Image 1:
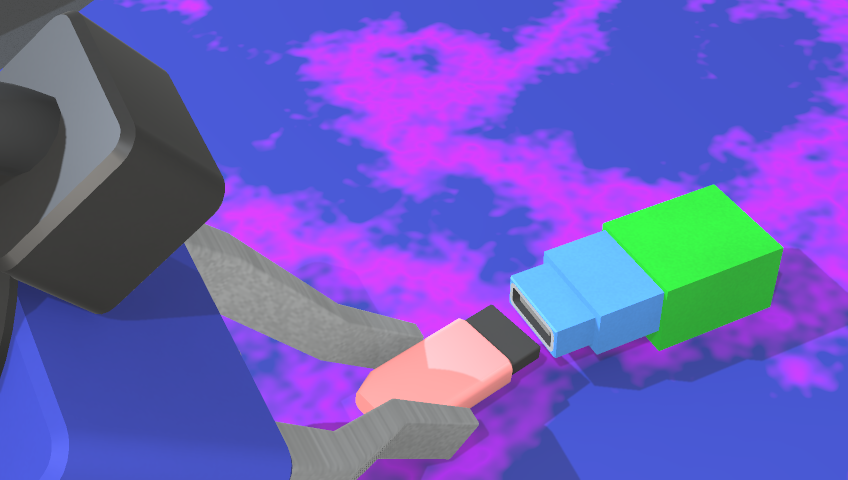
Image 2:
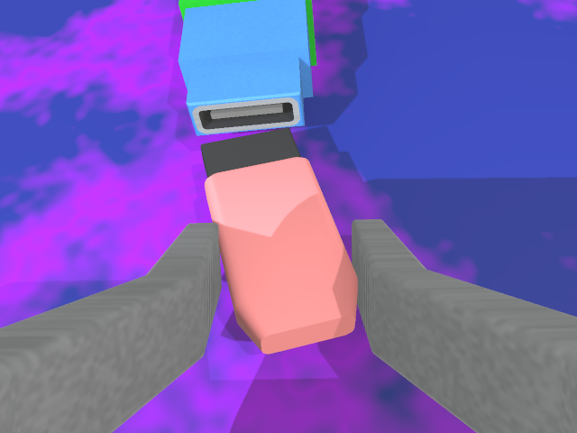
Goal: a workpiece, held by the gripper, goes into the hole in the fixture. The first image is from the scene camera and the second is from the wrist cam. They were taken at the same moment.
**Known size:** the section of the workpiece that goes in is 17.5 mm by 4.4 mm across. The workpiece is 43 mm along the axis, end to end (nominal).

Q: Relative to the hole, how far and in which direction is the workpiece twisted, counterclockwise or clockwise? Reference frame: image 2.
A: It's twisted 6° clockwise.
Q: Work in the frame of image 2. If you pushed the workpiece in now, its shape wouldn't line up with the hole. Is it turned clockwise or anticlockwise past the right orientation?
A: It's turned clockwise past it.
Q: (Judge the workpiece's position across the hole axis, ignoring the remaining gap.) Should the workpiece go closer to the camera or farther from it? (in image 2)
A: Closer
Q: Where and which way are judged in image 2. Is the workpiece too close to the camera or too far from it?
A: Too far
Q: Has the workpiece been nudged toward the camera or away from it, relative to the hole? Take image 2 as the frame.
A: Away from it
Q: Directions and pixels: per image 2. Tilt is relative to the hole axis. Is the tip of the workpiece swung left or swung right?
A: It's swung left.
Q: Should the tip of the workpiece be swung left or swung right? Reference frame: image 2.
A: It should be swung right.
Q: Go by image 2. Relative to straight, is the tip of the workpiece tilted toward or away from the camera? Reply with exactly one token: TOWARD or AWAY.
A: AWAY
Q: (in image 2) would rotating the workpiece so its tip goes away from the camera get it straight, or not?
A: no
